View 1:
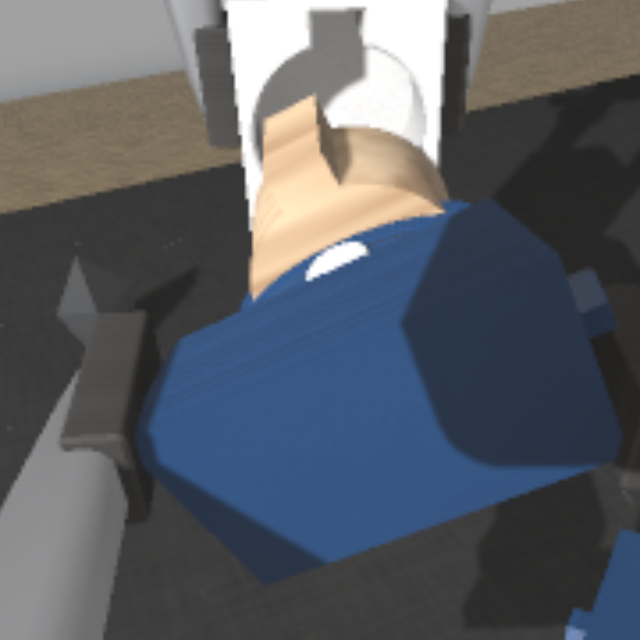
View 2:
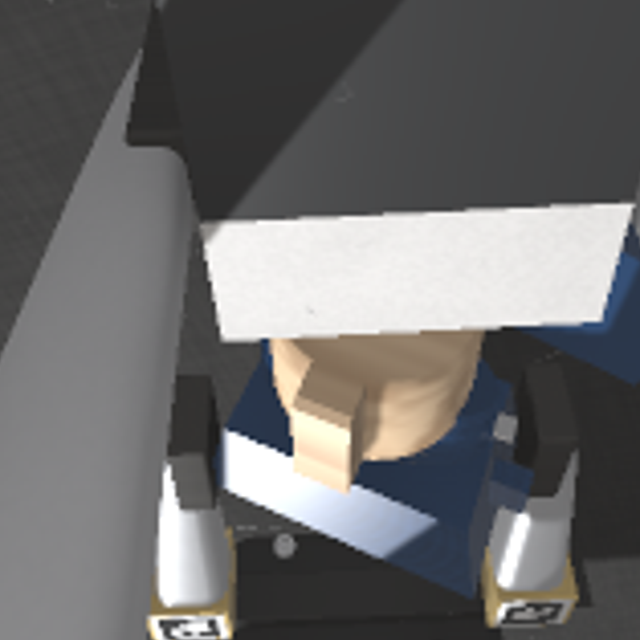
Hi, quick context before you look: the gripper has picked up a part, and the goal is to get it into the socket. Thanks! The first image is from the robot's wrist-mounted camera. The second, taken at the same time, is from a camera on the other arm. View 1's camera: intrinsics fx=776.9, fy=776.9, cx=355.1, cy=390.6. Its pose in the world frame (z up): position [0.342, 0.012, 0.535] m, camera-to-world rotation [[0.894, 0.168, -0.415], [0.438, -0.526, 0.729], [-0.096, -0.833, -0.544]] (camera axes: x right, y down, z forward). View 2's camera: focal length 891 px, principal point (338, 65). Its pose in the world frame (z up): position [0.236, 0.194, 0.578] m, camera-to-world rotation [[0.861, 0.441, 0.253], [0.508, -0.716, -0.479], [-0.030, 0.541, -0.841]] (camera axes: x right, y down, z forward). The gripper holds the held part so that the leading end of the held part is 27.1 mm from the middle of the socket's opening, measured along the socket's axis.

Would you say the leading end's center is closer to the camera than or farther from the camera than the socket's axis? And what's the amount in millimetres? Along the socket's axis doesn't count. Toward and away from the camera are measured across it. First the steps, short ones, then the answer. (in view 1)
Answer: View 1: leading end at (351, 216), socket at (342, 135)
View 2: leading end at (378, 284), socket at (391, 160)
Let g be the gap along the axis, d the offset away from view 1's camera, and s the offset to the right in view 1
s ≈ -1.7 mm
In view 1 it looks 12.2 mm out along the axis: 0.38 g + 0.92 d + 0.01 s = 12.2
In view 2 it looks 17.2 mm out along the axis: 0.69 g - 0.72 d + 0.07 s = 17.2
Solving: g = 27.2 mm, d = 2.0 mm
Final answer: Farther, 2.0 mm
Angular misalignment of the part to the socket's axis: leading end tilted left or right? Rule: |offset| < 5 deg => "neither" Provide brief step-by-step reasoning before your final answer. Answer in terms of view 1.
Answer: Leading end at (351, 216)
50 mm back along its center line: (384, 439)
If it were straight, that would be at (399, 430)
The difference has a component of 17.2 px left
At about 9.11 px/mm, that's 17.2 / 9.11 = 1.9 mm
Its tail end leans asin(1.9 / 50) = 2° that way, so its leading end points right
Final answer: neither
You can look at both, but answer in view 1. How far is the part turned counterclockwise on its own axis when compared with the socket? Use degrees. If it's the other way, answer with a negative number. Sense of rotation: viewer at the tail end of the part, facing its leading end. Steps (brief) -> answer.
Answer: Across its leading end, its midline runs from (271, 254) to (435, 176)
Matched to the socket, that would run from (259, 221) to (441, 211)
So it's rolled about 25° counterclockwise
Final answer: 25
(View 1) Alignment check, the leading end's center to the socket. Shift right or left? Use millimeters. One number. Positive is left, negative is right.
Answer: -1.7
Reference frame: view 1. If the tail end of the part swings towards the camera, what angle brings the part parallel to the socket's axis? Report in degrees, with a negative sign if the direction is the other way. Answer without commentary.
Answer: 1
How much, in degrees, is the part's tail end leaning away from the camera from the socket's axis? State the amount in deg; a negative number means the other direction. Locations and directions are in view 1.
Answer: 1
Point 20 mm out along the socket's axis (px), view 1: (354, 182)
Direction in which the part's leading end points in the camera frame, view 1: [-0.08, -0.66, 0.75]
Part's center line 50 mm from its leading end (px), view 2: (367, 451)
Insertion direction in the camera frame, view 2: [-0.03, -0.77, -0.64]
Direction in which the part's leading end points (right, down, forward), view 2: [0.01, -0.75, -0.66]
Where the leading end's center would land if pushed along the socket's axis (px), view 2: (379, 146)
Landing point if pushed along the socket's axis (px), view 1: (335, 148)
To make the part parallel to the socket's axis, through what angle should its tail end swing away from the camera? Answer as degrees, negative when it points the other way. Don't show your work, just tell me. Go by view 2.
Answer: -1
